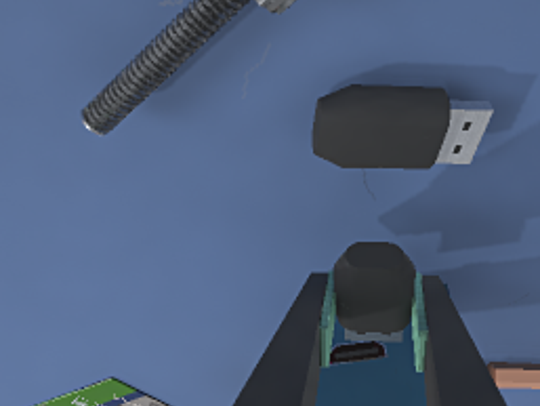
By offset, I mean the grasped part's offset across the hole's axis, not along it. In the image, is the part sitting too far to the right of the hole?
Yes
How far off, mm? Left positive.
-5 mm
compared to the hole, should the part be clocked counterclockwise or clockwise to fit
counterclockwise
